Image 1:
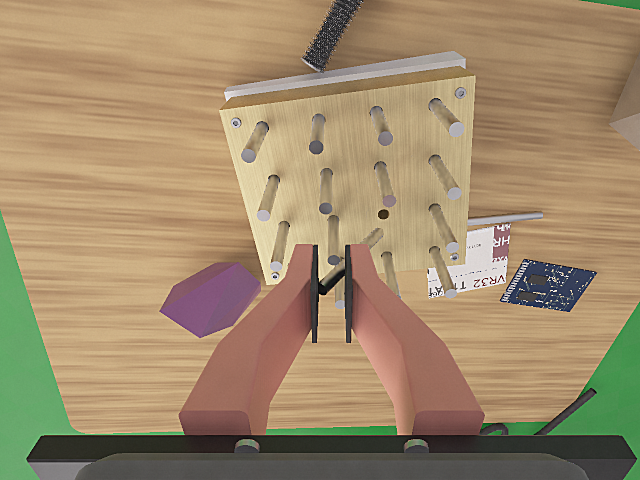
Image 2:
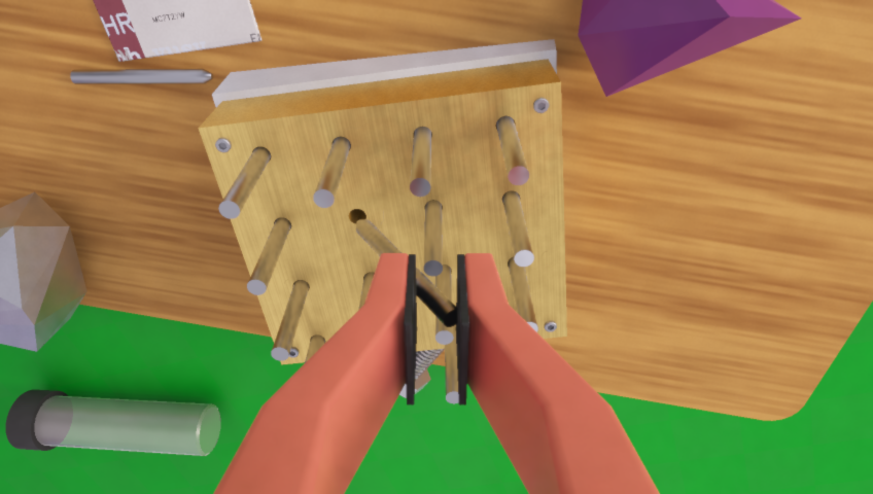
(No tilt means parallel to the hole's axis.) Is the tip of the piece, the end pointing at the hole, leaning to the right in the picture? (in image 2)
No

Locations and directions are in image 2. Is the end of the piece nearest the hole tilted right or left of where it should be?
left

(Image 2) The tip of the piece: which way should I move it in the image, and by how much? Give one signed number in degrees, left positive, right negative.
-30°

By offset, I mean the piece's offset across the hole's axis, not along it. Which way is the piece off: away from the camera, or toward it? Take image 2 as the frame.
toward

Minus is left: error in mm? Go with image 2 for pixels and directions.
1 mm
